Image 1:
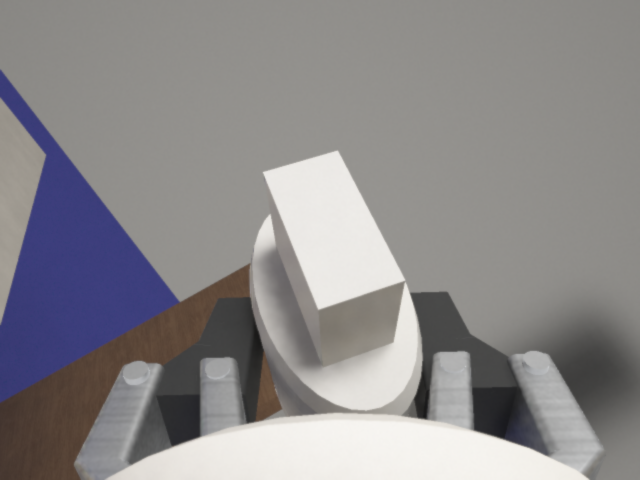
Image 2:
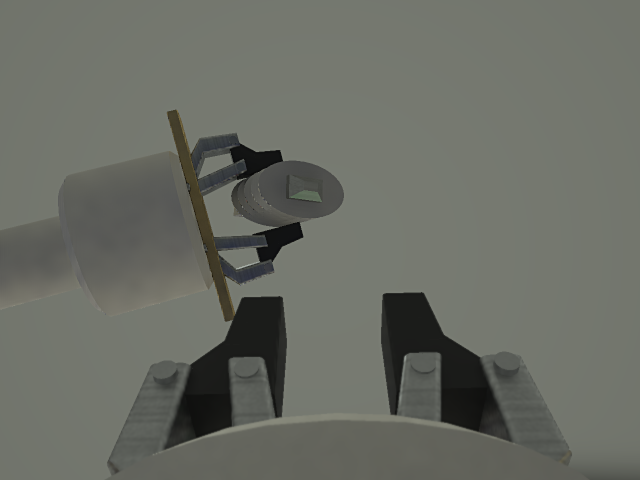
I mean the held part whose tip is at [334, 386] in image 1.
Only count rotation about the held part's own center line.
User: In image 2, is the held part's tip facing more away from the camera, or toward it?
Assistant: toward
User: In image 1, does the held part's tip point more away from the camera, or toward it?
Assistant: away
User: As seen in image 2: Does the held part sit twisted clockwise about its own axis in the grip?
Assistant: yes
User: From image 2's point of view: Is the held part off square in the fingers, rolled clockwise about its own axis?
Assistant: yes
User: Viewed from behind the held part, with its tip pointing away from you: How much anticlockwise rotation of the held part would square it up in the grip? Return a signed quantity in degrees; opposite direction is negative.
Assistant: -19
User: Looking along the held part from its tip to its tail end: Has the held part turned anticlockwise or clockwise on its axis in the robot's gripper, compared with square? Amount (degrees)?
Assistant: 19° clockwise
